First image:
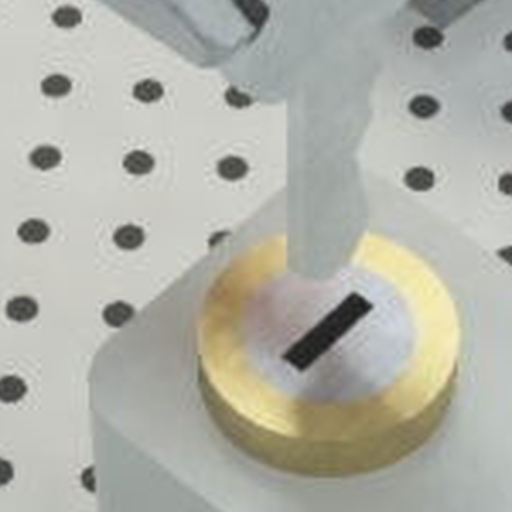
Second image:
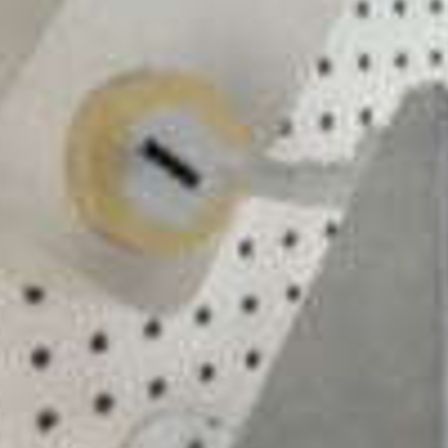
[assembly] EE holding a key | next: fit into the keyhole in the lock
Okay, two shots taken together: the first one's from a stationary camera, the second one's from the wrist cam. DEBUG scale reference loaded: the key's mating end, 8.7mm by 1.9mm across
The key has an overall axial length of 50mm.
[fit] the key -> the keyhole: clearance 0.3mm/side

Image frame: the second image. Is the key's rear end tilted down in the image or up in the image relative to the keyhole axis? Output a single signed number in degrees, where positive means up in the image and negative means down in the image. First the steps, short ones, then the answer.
Tip at (223, 169)
20 mm back along its center line: (344, 185)
If it were straight, that would be at (344, 185)
The difference has a component of 0.5 px down in the image
At about 9.41 px/mm, that's 0.5 / 9.41 = 0.1 mm
Its rear end leans asin(0.1 / 20) = 0° that way
=> 0
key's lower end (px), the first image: (331, 263)
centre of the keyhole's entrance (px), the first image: (328, 331)
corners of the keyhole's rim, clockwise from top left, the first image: (279, 357), (353, 290), (376, 306), (302, 373)
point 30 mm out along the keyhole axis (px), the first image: (333, 101)
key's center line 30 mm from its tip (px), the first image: (336, 19)
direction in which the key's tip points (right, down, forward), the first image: [-0.01, 0.64, 0.77]
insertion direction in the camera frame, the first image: [-0.02, 0.64, 0.77]
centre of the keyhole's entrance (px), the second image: (171, 164)
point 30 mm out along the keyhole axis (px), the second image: (346, 187)
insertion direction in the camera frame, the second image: [-0.79, -0.13, 0.60]
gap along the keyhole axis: 9.6 mm
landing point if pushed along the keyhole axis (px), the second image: (172, 162)
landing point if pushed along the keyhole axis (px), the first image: (330, 333)

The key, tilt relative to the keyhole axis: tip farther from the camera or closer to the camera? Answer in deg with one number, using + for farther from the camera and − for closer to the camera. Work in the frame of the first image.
0
